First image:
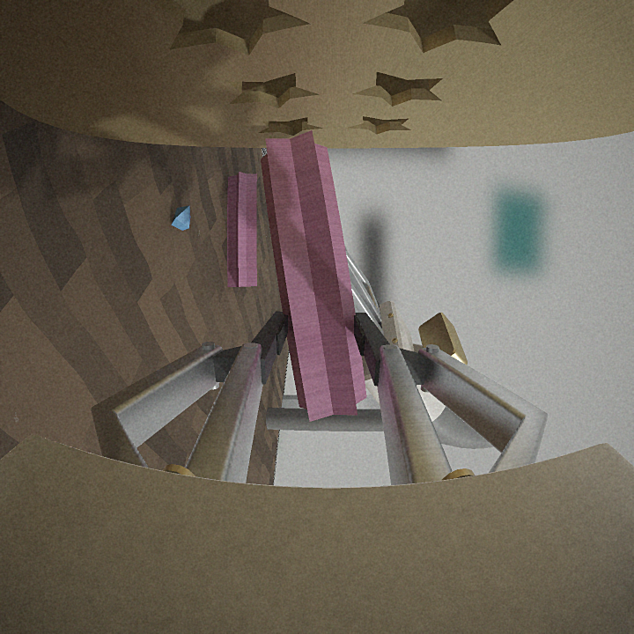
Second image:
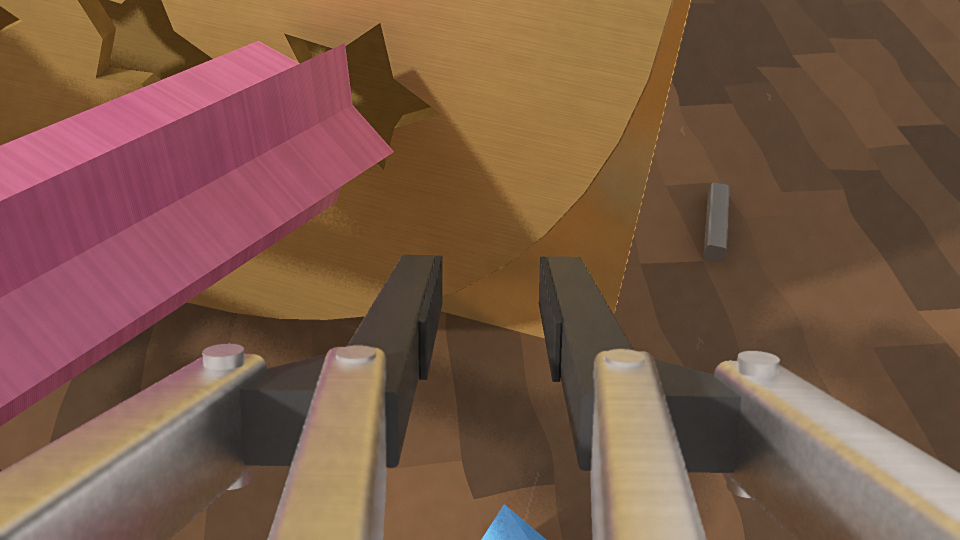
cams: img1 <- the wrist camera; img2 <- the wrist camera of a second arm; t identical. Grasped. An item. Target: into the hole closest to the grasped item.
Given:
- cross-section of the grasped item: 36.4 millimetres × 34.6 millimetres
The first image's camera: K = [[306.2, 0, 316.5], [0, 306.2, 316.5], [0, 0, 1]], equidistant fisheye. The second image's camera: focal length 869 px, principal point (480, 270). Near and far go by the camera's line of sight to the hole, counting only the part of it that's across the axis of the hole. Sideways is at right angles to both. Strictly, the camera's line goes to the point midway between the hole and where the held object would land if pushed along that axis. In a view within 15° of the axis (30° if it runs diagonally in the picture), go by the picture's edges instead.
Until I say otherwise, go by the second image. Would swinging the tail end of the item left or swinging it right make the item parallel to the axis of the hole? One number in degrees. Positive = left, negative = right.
-16
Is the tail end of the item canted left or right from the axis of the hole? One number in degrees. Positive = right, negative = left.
-16
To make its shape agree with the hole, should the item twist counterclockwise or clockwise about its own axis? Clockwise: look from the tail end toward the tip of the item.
counterclockwise
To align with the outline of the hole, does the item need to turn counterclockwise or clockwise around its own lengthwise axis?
counterclockwise
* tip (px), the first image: (292, 147)
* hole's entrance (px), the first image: (288, 127)
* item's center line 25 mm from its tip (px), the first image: (299, 190)
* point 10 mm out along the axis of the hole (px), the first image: (289, 144)
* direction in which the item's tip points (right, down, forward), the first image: [-0.16, -0.99, -0.07]
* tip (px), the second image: (317, 117)
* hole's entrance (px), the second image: (356, 95)
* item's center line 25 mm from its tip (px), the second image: (230, 164)
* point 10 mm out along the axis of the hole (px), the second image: (337, 120)
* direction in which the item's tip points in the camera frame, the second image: [0.50, -0.47, 0.73]
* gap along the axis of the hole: 12.9 mm
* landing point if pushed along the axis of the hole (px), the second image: (342, 85)
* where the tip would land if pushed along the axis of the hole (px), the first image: (291, 125)
